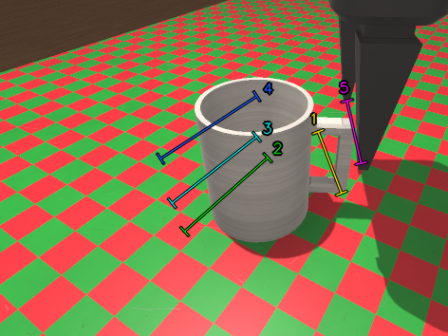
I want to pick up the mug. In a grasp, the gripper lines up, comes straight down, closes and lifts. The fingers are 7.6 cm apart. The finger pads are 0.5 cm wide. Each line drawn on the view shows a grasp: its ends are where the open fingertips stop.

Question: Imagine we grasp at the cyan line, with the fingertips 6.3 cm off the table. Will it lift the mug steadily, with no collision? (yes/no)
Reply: yes
